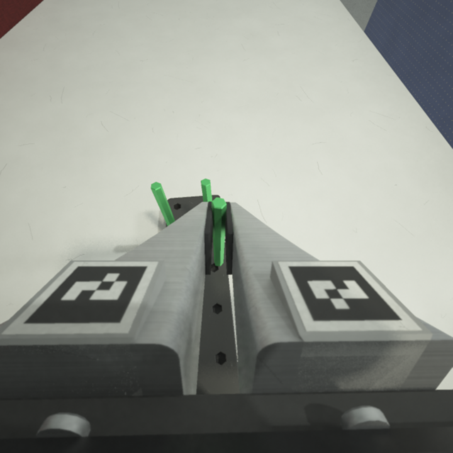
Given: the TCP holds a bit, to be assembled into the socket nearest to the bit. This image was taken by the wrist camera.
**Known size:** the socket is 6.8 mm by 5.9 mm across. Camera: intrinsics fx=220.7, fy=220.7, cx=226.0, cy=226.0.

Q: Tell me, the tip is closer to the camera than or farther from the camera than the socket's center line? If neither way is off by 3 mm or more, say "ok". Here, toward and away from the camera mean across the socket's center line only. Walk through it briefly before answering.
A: Tip at (218, 262), socket at (214, 267)
Gap along the axis ≈ 12.9 mm
Pushed straight in, it lands at (219, 268)
Its miss has a component of 2.0 px closer to the camera
Scale that way ≈ 1.36 px/mm
Offset = 2.0 / 1.36 = 1.5 mm
Answer: ok
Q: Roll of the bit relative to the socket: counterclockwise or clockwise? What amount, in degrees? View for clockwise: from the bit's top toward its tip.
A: Hard to tell from this view: probably between 3 degrees counterclockwise and 32 degrees counterclockwise. A closer look or another angle would help.
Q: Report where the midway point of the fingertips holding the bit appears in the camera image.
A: (218, 219)
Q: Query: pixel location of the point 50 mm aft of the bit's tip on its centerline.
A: (218, 222)
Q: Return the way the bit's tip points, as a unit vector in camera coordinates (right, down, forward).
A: [-0.03, 0.50, 0.86]
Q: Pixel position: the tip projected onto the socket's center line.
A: (213, 260)
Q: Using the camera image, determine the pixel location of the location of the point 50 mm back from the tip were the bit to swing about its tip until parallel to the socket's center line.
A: (215, 223)
